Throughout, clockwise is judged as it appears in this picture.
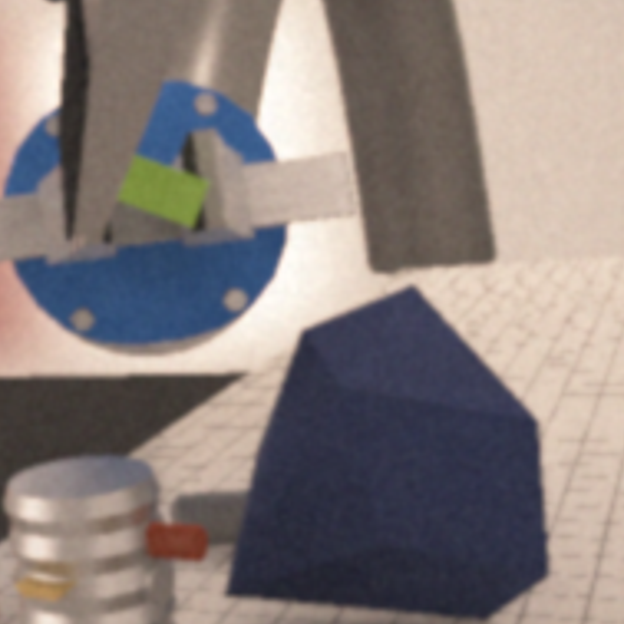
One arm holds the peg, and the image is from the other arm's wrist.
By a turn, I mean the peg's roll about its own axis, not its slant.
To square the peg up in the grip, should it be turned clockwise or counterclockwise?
Counterclockwise
